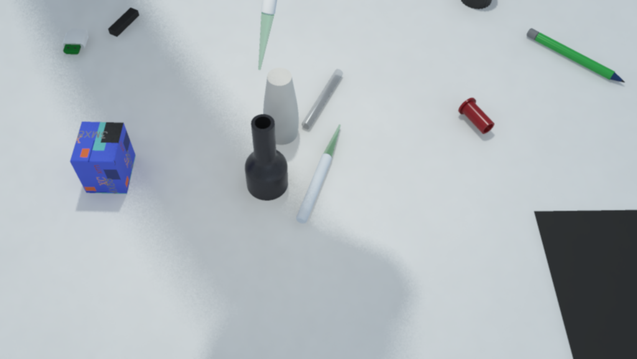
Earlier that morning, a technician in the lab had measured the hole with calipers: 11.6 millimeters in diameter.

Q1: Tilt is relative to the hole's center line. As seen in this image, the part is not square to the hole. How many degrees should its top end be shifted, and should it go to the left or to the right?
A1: 12.6 degrees, to the left
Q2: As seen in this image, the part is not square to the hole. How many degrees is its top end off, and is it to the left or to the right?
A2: 12.6 degrees, to the right
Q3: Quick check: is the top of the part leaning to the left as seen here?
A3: No.
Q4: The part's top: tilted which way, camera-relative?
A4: Away from the camera.
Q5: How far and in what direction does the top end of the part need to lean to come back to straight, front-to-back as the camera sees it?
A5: 29.2° toward the camera
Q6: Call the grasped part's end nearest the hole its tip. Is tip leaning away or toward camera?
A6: toward
